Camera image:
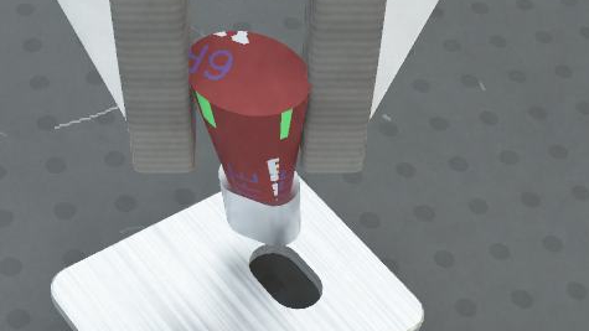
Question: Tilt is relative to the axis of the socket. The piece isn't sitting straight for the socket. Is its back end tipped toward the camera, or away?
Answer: Toward
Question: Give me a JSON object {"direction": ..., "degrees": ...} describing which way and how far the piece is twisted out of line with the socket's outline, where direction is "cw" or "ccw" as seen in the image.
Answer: {"direction": "ccw", "degrees": 29}
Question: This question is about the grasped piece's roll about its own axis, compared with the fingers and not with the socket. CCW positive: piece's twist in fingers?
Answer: -24°
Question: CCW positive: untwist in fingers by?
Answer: +24°
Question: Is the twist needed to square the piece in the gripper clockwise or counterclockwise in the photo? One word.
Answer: counterclockwise
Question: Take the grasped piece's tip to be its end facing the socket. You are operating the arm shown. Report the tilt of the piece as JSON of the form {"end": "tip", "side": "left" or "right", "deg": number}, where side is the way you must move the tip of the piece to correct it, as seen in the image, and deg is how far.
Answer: {"end": "tip", "side": "left", "deg": 7}
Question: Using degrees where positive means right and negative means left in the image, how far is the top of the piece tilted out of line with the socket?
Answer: -7°
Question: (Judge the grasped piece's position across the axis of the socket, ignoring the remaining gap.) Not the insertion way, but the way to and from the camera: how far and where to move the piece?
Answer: 4.8 mm closer to the camera
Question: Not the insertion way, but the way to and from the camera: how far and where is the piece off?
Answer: 4.8 mm too far from the camera
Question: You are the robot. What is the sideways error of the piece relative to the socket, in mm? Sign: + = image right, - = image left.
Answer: -4.9 mm
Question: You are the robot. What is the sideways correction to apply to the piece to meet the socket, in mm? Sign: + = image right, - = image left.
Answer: +4.9 mm
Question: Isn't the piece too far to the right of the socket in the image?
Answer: No
